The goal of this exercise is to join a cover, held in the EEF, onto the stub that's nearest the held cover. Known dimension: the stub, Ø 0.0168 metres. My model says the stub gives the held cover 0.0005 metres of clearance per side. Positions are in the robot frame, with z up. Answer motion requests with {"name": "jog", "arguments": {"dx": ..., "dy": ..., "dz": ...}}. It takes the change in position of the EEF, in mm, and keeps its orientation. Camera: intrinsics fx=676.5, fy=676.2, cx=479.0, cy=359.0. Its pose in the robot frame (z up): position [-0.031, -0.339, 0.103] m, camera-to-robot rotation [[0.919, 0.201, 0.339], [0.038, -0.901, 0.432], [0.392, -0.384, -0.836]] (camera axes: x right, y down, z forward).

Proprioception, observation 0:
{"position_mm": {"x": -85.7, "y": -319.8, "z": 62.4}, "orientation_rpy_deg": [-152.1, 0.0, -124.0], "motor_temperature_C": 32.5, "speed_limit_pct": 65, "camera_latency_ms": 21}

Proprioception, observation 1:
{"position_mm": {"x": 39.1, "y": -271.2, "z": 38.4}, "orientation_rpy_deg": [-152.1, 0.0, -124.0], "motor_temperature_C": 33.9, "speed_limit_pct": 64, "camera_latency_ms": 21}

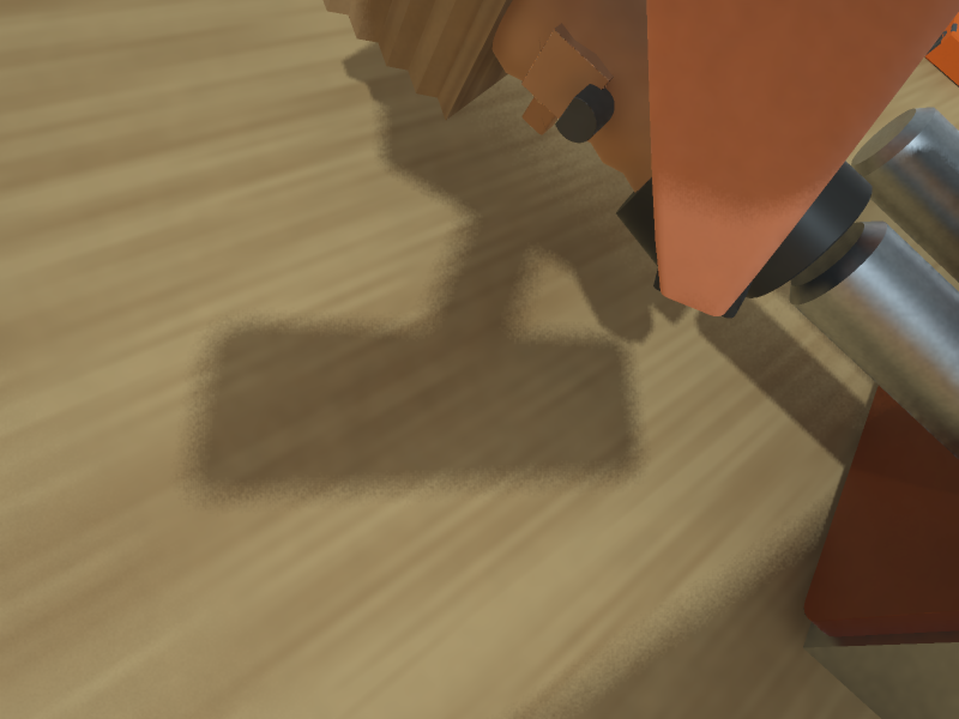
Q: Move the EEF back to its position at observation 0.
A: {"name": "jog", "arguments": {"dx": -124.8, "dy": -48.6, "dz": 24.0}}
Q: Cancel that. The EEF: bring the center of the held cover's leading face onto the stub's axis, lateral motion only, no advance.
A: {"name": "jog", "arguments": {"dx": -0.8, "dy": -1.2, "dz": 1.9}}
